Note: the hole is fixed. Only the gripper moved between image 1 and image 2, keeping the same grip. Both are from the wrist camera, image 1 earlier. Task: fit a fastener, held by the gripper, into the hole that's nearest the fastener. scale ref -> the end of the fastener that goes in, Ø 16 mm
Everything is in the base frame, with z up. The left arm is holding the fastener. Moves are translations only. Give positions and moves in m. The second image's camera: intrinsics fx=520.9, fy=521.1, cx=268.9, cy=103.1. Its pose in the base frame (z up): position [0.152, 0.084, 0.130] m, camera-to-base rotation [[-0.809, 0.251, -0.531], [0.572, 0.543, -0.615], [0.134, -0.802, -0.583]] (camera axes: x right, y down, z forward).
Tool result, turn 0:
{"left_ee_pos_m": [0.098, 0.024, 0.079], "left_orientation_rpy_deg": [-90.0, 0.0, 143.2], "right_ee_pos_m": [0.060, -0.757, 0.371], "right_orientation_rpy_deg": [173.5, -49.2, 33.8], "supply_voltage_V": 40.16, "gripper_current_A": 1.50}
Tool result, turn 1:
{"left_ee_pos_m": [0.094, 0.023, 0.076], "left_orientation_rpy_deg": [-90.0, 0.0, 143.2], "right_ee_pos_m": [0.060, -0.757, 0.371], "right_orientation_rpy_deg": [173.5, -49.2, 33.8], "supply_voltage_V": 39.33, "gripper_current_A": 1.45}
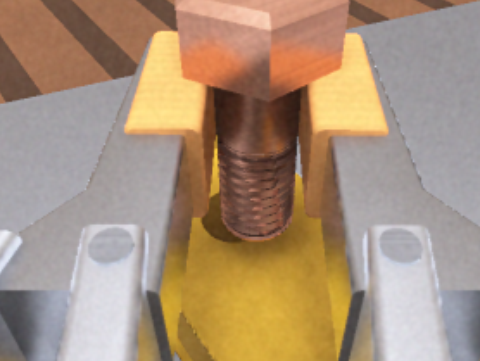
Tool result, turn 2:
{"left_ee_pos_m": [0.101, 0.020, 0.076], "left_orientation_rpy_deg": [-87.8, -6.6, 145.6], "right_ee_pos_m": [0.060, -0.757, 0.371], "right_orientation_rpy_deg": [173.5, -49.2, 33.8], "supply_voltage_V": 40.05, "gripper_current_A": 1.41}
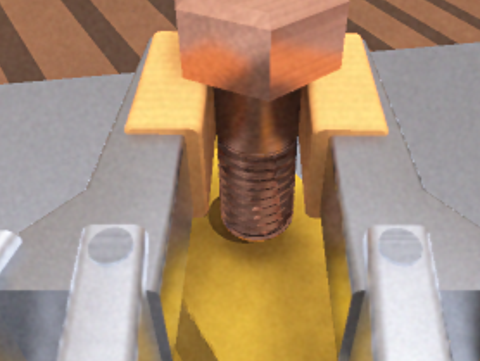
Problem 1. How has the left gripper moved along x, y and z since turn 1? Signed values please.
[0.007, -0.003, 0.000]
